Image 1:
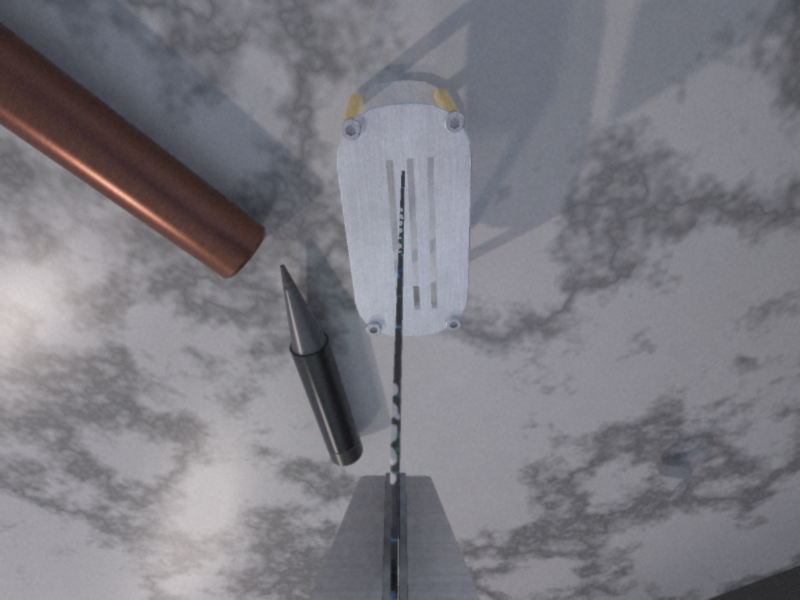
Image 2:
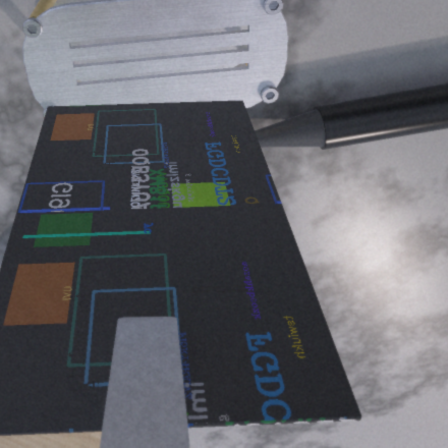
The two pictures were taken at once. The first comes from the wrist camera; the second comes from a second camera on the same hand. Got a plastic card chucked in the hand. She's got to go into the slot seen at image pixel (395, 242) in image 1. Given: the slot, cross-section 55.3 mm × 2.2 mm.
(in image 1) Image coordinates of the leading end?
[402, 263]

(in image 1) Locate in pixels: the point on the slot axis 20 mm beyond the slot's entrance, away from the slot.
[397, 274]

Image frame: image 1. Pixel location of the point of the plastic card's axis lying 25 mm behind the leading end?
[400, 316]

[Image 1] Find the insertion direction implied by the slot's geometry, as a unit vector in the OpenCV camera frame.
[-0.03, -0.57, 0.82]

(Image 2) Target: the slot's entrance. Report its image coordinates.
[162, 74]

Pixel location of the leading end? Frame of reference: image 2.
[145, 104]

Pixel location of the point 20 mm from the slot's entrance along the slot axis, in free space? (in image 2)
[165, 102]

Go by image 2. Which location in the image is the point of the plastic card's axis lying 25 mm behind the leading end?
[147, 157]

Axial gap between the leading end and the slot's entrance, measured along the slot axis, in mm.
23.2 mm

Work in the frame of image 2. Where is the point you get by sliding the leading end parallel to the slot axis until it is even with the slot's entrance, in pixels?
[144, 71]

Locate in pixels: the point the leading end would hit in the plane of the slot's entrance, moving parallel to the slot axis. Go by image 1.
[399, 227]

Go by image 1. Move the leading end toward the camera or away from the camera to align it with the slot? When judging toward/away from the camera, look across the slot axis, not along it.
away

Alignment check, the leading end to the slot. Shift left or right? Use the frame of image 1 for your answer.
left

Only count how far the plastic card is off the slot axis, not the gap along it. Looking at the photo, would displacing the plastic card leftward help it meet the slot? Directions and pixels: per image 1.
Yes

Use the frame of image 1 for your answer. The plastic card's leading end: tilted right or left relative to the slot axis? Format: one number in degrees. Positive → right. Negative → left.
3

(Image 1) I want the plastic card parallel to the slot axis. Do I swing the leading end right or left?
left

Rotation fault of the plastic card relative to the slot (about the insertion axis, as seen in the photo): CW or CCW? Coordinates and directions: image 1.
CW

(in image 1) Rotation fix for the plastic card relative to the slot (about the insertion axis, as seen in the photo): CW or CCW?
CCW

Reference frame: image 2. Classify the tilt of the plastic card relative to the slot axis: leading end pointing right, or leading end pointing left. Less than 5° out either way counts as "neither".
neither
